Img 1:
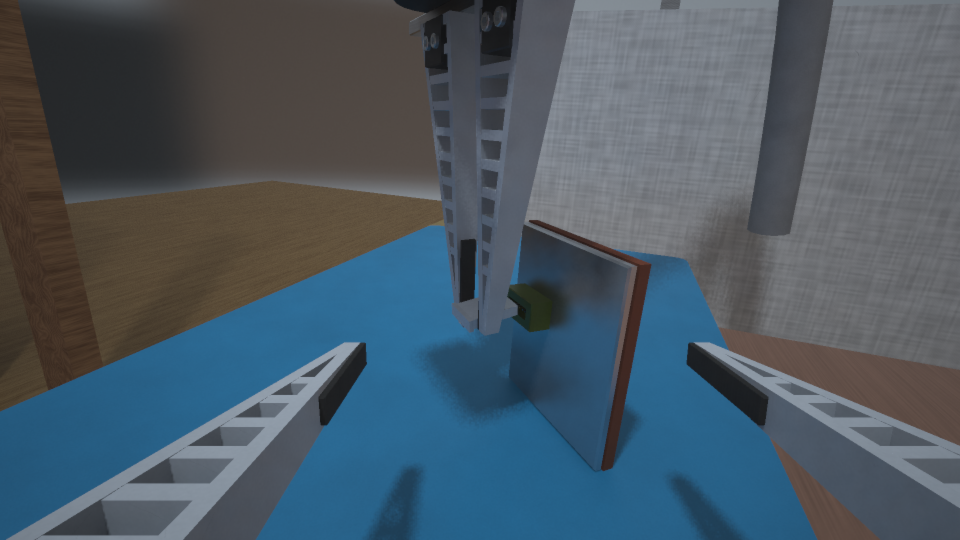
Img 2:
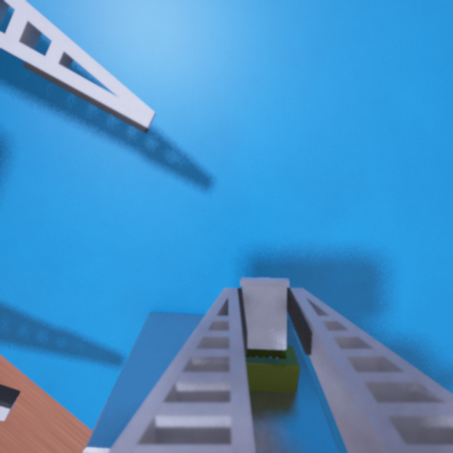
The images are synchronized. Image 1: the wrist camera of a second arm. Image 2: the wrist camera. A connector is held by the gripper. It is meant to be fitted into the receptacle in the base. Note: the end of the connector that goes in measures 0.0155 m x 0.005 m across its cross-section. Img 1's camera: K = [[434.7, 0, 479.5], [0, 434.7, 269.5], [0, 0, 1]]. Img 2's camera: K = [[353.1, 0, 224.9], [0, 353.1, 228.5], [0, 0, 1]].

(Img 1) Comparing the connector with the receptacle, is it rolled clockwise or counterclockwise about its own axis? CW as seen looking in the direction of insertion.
clockwise
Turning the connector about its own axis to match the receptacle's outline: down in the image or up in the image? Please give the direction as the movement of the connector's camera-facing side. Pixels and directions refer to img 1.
up
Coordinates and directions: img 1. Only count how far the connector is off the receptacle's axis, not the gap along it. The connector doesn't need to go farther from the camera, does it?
Yes, it does.
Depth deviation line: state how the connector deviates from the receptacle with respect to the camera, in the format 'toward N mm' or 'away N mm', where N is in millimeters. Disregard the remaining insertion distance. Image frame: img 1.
toward 2.3 mm
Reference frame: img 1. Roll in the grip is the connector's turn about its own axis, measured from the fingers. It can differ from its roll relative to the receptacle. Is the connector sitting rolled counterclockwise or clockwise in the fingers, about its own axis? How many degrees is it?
clockwise, 6°
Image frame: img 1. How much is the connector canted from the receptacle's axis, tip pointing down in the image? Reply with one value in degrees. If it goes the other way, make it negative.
-9
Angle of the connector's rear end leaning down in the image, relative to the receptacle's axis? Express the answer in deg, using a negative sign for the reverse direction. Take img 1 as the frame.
9
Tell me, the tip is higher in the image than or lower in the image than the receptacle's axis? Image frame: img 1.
higher
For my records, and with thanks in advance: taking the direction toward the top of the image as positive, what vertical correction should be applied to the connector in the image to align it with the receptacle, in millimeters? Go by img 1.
-2.9 mm
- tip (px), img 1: [508, 302]
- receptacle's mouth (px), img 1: [516, 307]
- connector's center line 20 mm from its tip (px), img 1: [469, 314]
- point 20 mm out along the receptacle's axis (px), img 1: [477, 313]
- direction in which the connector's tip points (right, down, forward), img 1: [0.88, -0.24, 0.42]
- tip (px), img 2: [264, 346]
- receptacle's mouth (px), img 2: [264, 353]
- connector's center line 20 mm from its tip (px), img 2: [264, 291]
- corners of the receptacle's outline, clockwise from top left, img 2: [242, 348], [284, 350], [287, 359], [242, 356]
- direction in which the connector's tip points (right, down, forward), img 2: [0.00, 1.00, 0.07]
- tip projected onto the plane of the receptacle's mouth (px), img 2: [263, 359]
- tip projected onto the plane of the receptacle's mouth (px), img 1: [518, 301]
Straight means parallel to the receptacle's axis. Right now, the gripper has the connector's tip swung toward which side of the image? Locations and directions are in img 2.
Right
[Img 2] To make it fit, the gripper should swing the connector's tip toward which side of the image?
Left
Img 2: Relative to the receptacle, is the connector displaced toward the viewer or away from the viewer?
Toward the viewer
